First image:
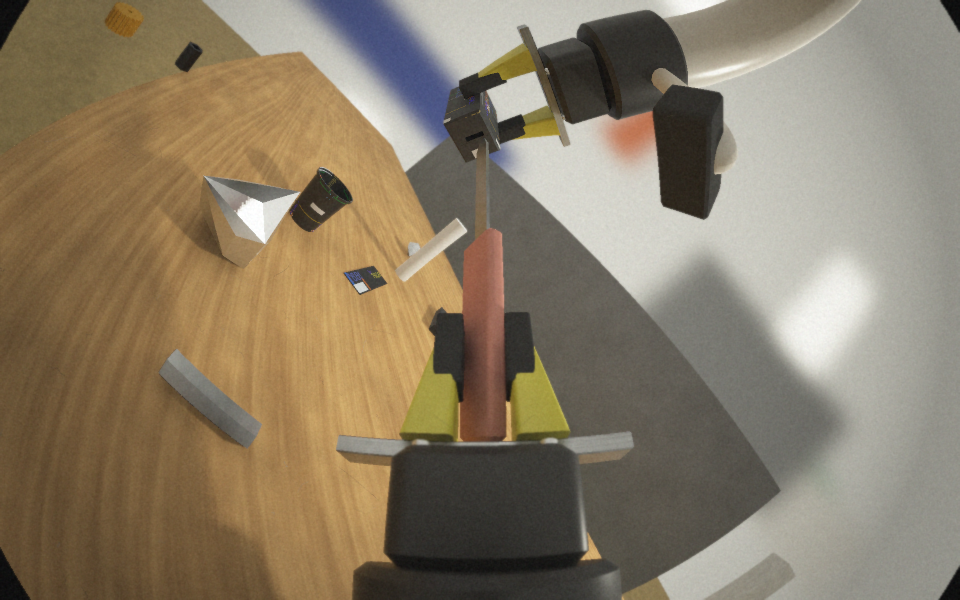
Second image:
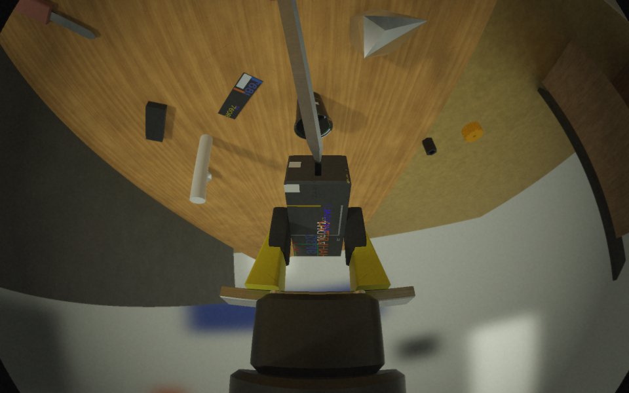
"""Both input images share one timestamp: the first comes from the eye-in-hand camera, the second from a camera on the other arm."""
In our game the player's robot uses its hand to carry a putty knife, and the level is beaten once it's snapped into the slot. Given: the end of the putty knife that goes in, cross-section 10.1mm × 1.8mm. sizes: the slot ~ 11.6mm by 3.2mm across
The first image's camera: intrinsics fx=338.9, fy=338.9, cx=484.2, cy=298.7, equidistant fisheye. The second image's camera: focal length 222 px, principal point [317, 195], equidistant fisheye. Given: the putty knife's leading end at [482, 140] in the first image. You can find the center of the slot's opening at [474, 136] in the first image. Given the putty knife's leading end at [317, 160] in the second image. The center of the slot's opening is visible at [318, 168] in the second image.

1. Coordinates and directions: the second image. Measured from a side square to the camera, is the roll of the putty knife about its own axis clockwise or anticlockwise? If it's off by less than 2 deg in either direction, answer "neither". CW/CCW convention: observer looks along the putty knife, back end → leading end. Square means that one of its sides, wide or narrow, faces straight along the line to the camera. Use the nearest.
Anticlockwise

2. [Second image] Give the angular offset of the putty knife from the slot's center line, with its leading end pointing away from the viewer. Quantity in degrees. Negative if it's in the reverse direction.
-5

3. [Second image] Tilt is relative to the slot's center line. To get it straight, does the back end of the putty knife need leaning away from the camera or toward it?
Toward the camera

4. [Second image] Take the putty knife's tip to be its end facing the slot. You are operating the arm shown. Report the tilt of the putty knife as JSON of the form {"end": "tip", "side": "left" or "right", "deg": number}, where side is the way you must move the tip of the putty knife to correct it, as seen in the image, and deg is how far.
{"end": "tip", "side": "left", "deg": 9}

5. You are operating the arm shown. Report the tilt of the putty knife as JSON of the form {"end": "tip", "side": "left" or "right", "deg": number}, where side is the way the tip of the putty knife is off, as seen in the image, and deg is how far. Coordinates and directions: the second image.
{"end": "tip", "side": "right", "deg": 9}

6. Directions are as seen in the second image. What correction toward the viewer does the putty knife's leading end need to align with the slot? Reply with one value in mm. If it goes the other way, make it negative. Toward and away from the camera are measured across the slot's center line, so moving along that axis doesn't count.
-5.1

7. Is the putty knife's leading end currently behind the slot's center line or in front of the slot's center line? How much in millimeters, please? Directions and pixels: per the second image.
In front, 5.1 mm
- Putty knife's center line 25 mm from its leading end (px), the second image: [307, 108]
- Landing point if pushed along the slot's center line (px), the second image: [317, 175]
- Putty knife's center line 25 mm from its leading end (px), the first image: [482, 168]

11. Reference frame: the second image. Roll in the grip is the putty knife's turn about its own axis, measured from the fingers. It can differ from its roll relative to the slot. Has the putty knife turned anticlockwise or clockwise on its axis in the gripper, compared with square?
Clockwise
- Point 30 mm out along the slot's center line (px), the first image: [473, 161]
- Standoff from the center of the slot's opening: 8.5 mm

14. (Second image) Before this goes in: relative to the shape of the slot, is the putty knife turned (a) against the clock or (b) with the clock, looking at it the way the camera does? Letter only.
a

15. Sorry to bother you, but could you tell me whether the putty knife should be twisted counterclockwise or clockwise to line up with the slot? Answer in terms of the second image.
Clockwise
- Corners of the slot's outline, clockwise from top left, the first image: [464, 137], [482, 130], [484, 135], [467, 141]
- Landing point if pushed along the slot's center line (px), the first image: [482, 133]
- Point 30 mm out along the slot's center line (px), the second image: [318, 112]
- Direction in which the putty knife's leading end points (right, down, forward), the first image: [0.00, -0.90, 0.43]
